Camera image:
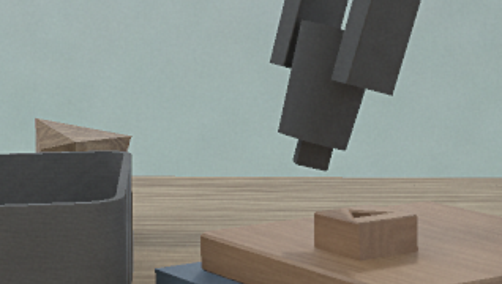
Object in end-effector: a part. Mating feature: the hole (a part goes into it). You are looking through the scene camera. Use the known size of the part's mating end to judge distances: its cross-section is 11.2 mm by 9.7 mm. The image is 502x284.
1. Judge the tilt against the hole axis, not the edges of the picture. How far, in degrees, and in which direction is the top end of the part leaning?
16° to the right

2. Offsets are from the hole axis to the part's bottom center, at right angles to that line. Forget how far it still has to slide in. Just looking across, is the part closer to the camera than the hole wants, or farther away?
farther away

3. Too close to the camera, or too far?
Too far.

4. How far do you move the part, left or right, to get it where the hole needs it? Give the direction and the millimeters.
16.0 mm right

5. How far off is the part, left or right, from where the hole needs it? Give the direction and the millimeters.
16.0 mm left

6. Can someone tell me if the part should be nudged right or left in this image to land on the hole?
It should be nudged right.

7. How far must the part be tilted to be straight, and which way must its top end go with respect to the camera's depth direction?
5 degrees, top end toward the camera

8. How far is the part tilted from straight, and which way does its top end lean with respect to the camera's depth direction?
5 degrees, top end away from the camera

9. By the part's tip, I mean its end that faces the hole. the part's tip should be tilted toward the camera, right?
no
